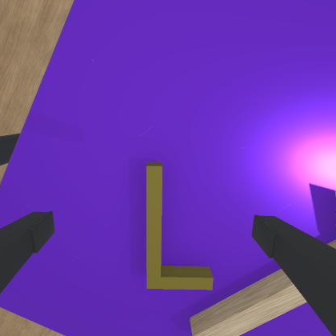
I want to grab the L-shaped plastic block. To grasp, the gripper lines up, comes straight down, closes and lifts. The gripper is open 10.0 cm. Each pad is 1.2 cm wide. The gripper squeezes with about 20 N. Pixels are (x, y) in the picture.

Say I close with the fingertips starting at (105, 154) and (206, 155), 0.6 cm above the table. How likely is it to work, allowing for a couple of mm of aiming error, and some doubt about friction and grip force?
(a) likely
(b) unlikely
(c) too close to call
b
